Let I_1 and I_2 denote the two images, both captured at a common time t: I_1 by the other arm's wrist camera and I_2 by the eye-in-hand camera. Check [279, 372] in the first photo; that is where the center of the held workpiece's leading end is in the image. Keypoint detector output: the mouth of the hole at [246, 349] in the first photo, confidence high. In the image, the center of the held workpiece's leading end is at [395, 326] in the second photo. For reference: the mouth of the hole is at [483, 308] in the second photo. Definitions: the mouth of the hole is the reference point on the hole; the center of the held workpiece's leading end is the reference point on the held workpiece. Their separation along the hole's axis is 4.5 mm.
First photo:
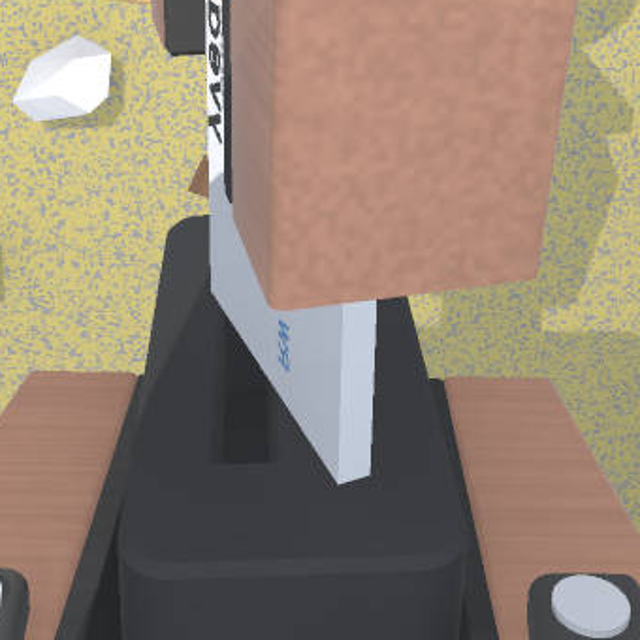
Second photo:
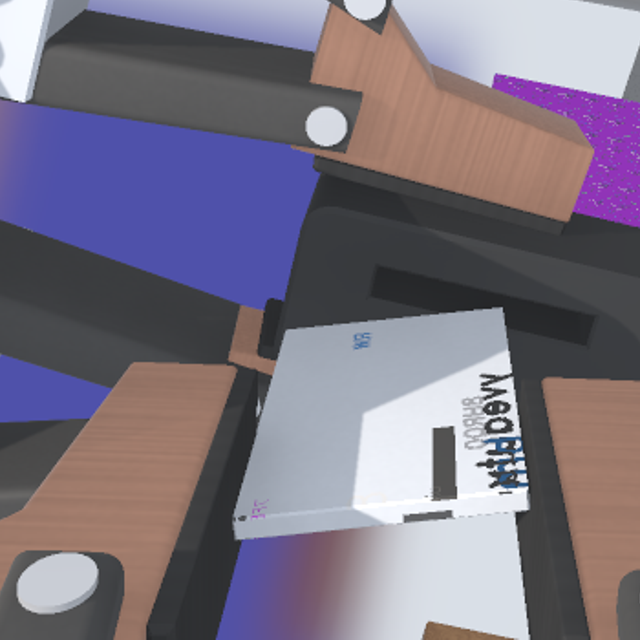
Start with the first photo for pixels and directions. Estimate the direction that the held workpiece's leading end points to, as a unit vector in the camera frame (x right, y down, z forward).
[-0.02, 0.95, 0.32]

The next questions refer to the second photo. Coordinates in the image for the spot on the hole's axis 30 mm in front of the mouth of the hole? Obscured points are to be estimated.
[494, 468]

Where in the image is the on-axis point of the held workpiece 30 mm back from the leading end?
[382, 499]

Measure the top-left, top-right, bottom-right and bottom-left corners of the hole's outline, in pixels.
[377, 267], [595, 317], [586, 347], [369, 298]

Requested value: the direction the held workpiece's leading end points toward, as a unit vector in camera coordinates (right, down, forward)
[-0.02, -0.25, 0.97]

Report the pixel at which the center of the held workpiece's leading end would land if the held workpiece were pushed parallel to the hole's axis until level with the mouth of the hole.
[397, 307]

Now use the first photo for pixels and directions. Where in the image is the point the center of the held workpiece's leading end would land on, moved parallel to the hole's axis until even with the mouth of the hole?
[278, 427]

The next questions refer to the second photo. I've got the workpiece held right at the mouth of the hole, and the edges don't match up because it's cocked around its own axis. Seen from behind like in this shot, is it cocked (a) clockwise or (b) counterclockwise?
b

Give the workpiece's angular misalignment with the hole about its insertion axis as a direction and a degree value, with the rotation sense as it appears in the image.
anticlockwise 20 deg

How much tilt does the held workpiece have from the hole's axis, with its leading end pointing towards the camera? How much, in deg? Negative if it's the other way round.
0

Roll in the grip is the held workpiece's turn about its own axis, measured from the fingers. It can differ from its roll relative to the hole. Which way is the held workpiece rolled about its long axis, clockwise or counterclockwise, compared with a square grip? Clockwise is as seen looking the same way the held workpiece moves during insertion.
Counterclockwise

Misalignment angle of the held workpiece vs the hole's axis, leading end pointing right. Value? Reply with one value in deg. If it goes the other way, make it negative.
-1

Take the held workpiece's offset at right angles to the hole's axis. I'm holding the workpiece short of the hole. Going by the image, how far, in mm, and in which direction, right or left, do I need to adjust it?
9.9 mm, right

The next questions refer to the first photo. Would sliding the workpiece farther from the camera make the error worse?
No

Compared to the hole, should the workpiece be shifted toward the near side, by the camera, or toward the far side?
Toward the far side, 9.6 mm.

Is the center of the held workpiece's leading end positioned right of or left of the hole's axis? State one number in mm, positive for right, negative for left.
2.5
